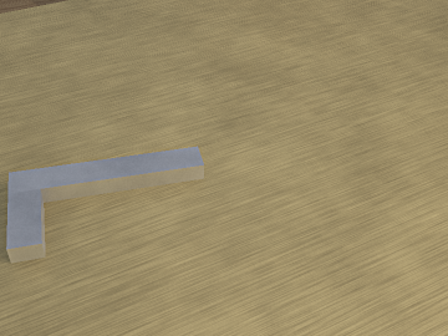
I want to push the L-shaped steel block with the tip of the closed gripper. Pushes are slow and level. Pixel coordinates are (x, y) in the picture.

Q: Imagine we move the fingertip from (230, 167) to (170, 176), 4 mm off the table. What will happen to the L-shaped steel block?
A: It slides along with almost no turn.
